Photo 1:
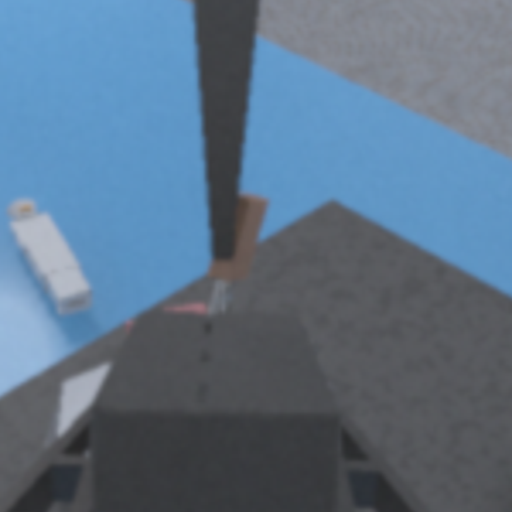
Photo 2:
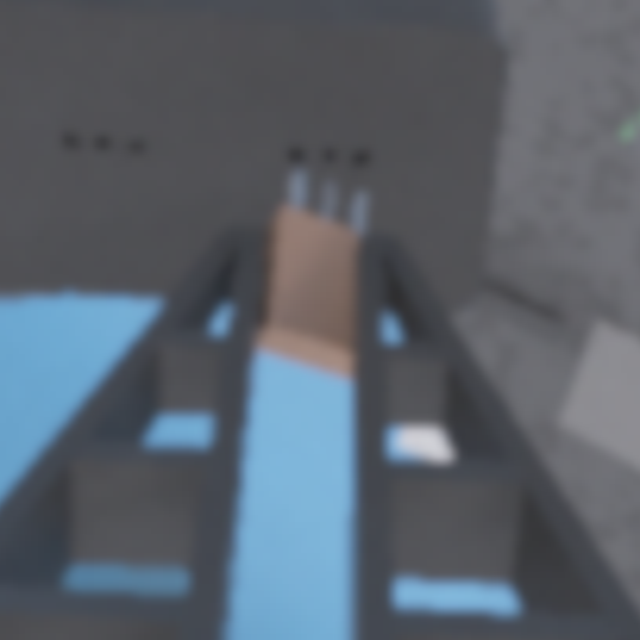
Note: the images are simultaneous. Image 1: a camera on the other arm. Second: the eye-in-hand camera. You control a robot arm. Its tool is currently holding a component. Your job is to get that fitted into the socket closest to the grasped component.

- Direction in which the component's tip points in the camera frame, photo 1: [-0.27, 0.93, 0.25]
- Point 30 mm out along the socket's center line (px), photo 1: (210, 175)
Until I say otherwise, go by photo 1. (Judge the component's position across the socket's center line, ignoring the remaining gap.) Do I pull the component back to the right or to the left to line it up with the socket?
left
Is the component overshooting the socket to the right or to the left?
right
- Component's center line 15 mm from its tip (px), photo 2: (320, 287)
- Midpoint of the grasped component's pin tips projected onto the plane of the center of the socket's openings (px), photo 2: (330, 172)
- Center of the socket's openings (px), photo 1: (207, 327)
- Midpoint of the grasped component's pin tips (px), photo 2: (329, 186)
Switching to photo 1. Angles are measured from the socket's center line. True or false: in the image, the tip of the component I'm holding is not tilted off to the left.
False
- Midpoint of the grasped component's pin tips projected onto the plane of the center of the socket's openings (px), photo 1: (216, 327)
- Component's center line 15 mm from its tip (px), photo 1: (237, 240)
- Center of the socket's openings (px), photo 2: (329, 157)
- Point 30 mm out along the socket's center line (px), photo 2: (322, 308)
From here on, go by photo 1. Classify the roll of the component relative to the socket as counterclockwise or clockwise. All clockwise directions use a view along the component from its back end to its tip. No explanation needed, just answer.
Clockwise
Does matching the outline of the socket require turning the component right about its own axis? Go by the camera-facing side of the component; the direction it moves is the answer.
Yes
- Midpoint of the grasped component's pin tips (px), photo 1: (217, 312)
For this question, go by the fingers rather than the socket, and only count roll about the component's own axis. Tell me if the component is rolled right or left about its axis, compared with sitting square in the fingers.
Left
